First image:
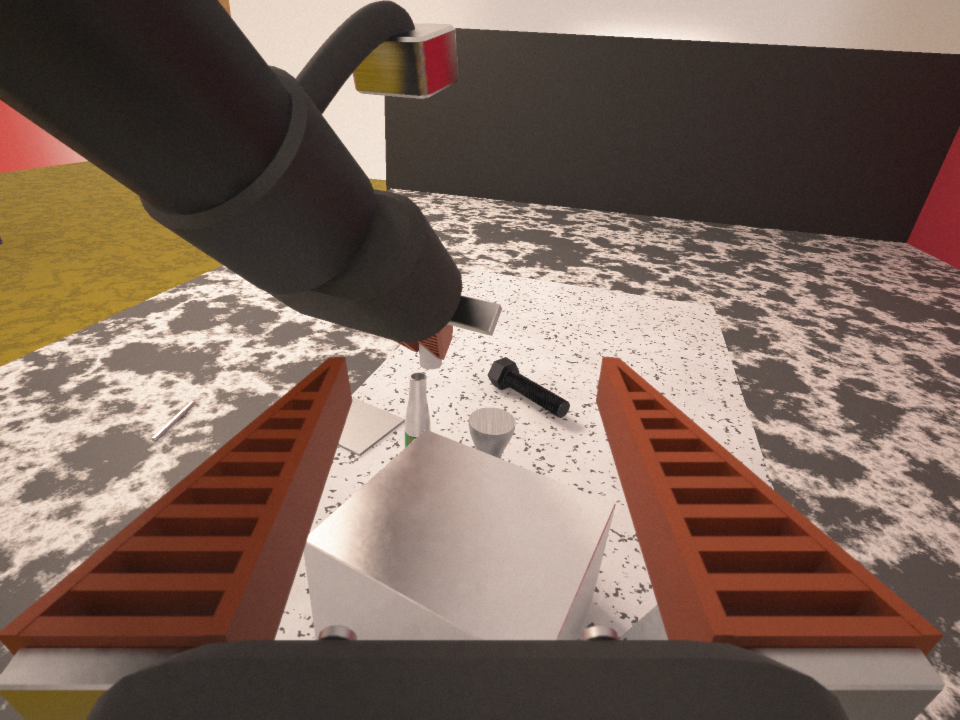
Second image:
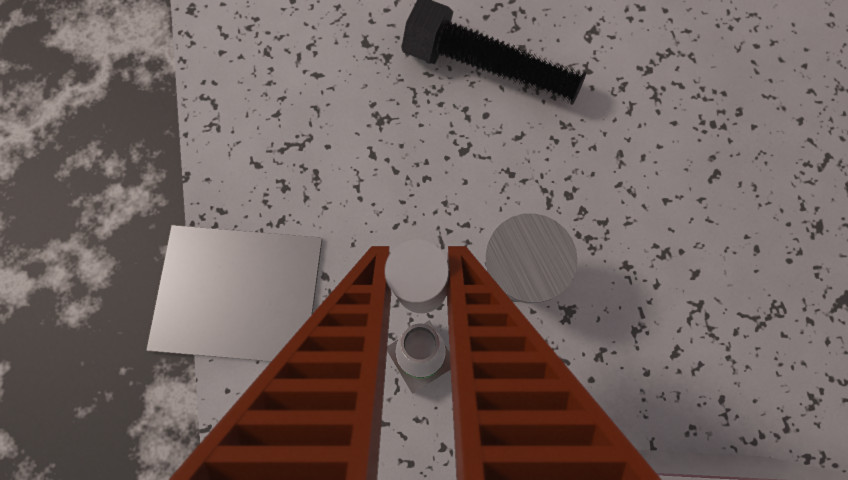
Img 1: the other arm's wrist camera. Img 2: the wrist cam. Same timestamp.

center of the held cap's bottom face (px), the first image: x=430, y=364
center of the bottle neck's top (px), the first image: x=417, y=376
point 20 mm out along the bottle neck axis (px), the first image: x=418, y=348
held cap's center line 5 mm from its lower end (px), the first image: x=430, y=357
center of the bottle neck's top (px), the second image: x=419, y=343
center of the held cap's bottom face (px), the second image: x=421, y=287
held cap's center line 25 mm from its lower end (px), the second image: x=417, y=273
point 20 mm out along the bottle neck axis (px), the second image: x=419, y=337
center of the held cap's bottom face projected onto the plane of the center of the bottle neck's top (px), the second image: x=421, y=288
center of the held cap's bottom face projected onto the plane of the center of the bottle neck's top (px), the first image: x=430, y=366
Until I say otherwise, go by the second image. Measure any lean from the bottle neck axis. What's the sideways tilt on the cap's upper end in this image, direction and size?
Left, 2°
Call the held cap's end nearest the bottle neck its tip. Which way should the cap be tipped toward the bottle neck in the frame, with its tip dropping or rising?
dropping
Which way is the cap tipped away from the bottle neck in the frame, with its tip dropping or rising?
rising
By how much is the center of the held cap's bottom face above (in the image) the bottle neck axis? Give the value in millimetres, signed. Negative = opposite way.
15
